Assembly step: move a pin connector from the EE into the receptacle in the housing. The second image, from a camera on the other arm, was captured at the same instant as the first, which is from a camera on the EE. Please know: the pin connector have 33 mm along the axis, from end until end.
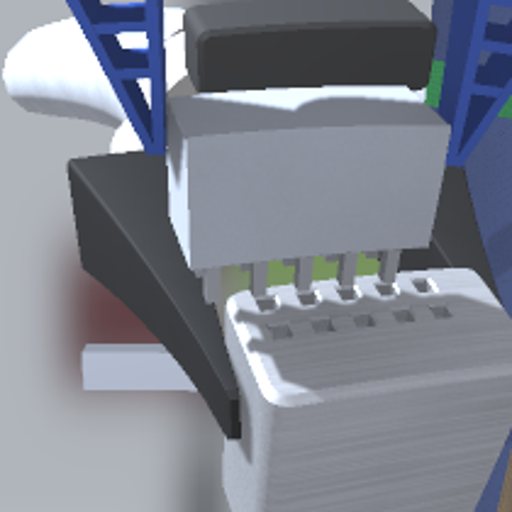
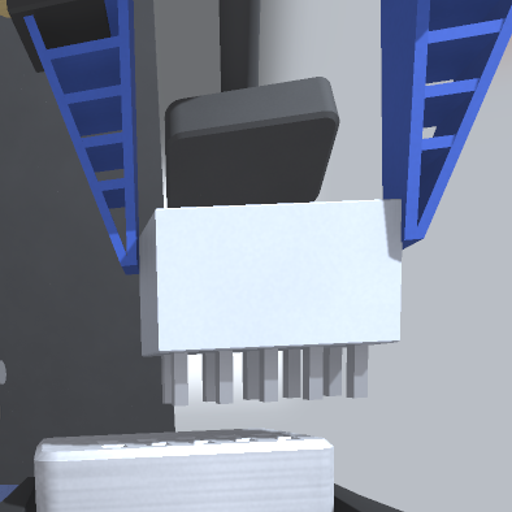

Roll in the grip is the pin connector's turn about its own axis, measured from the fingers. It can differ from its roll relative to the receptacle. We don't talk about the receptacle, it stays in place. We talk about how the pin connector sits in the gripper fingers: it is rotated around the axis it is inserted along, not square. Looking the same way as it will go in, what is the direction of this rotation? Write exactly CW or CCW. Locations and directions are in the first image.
CCW
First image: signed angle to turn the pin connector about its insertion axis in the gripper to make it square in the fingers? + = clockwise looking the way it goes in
+13°
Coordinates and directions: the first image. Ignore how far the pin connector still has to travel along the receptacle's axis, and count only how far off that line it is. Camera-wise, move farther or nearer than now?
Farther
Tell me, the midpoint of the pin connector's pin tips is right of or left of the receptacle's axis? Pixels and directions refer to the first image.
left
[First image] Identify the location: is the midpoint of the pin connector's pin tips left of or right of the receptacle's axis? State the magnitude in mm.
left, 11.8 mm
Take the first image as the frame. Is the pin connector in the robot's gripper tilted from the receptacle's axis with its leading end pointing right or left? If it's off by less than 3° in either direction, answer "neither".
neither
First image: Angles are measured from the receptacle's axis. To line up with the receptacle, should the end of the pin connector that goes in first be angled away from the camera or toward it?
away
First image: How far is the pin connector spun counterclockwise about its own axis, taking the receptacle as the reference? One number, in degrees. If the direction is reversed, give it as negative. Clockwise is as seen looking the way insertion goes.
-1
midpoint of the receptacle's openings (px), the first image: (356, 305)
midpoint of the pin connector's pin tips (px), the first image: (295, 274)
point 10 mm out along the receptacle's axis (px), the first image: (364, 262)
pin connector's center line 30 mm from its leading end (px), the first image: (306, 122)
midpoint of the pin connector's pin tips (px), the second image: (259, 400)
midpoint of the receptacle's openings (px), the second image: (194, 440)
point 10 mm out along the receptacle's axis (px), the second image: (192, 388)
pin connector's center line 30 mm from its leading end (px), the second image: (258, 235)
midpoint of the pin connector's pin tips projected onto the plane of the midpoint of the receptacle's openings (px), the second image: (260, 438)
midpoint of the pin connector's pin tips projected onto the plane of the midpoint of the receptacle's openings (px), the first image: (292, 305)
